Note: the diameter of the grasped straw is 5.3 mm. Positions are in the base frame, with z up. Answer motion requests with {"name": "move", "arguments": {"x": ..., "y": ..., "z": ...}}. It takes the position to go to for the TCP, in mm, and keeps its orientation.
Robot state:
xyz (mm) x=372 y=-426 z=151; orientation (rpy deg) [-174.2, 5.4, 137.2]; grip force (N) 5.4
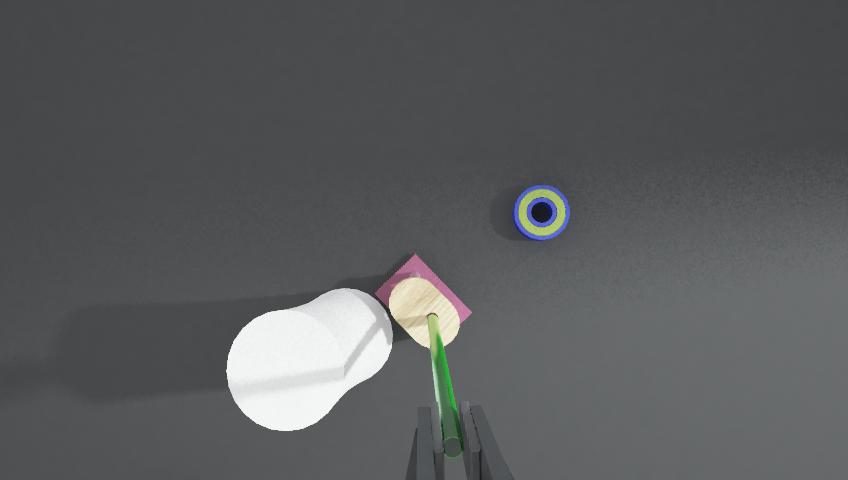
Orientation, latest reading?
[-174.2, 5.4, 137.2]
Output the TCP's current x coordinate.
372
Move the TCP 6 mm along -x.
{"name": "move", "arguments": {"x": 366, "y": -426, "z": 151}}
